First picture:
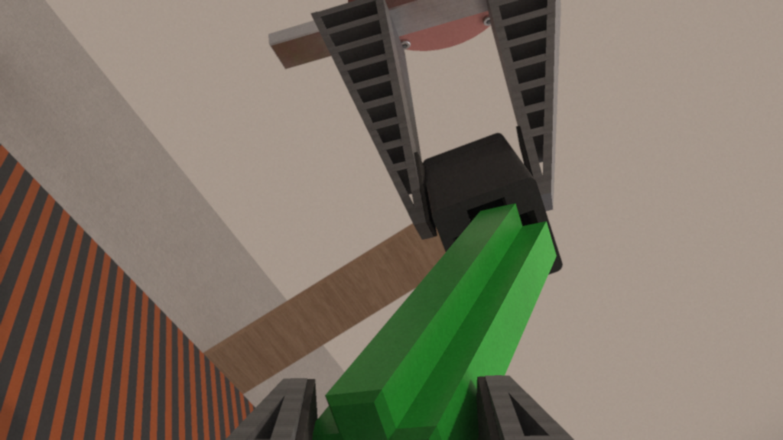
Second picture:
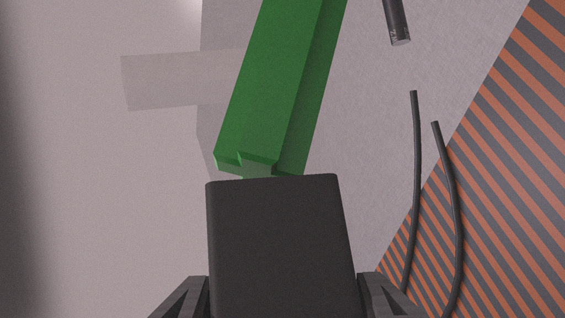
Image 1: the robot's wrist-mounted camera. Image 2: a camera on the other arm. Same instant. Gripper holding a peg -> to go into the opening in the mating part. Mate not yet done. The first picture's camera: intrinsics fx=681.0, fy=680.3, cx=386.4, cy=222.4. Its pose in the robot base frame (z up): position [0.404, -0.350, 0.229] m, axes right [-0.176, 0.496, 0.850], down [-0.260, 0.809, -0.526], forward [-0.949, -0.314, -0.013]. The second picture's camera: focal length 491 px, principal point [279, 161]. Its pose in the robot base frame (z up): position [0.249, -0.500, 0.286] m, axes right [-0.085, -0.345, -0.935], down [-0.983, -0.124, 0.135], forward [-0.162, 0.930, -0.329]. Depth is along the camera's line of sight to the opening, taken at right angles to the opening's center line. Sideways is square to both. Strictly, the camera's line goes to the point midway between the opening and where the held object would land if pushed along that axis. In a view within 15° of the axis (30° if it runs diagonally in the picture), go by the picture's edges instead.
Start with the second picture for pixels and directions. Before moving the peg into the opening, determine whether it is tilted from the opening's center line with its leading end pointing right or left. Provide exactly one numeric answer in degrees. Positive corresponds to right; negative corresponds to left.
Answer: -21
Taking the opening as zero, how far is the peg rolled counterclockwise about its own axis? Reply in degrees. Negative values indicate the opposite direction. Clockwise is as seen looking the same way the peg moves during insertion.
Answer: -1
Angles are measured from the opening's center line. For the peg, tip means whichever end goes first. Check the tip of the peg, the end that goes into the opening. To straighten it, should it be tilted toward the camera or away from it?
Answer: Toward the camera
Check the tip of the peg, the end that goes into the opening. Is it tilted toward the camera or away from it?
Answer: Away from it
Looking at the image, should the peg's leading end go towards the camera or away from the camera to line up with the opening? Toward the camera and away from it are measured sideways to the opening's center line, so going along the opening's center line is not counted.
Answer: away
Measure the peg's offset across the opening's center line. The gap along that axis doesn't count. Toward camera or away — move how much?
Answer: 1 mm away from the camera.
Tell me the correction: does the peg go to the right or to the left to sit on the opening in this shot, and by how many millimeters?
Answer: To the right, 2 millimeters
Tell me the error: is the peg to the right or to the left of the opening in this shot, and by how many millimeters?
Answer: To the left, 2 millimeters
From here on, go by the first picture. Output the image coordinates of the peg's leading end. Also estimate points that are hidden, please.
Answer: [510, 245]
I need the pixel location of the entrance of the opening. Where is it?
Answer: [498, 241]
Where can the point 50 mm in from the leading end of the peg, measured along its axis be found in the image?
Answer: [457, 330]
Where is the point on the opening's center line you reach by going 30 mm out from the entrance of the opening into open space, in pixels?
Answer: [518, 289]
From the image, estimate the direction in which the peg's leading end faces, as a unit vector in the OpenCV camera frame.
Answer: [0.37, -0.31, 0.87]
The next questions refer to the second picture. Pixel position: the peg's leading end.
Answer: [256, 175]
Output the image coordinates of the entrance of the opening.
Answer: [269, 203]
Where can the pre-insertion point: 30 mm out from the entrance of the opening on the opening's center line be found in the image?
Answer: [258, 101]
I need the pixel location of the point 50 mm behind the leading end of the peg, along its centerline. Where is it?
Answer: [303, 13]
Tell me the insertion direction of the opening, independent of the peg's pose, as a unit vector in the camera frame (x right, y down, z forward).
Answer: [0.11, 0.88, -0.46]
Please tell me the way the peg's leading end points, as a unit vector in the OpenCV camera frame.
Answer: [-0.25, 0.91, -0.34]
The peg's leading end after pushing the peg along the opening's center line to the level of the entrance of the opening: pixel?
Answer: [258, 202]
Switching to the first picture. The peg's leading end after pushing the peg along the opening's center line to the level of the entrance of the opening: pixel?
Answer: [506, 235]
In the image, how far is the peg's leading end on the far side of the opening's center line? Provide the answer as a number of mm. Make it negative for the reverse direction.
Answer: -1
